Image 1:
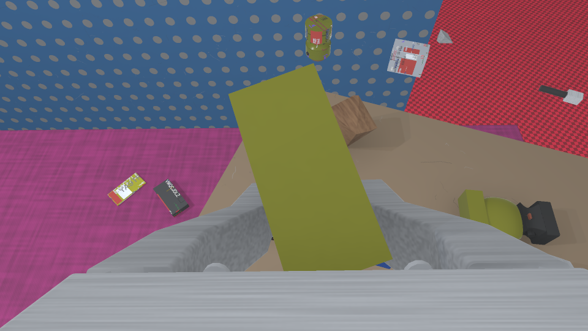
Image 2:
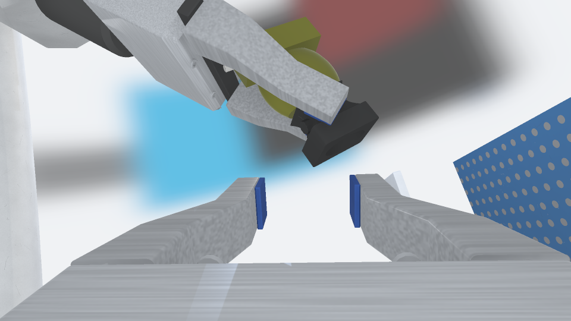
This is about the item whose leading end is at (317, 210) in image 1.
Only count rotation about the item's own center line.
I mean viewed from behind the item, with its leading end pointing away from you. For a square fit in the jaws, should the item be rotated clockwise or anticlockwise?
Clockwise

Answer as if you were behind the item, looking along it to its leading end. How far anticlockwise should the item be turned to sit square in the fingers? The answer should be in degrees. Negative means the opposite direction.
-18

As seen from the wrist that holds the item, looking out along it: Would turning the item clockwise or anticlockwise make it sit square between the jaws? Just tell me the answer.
Clockwise

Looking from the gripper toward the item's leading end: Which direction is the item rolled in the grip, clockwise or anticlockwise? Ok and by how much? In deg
Anticlockwise, 18°
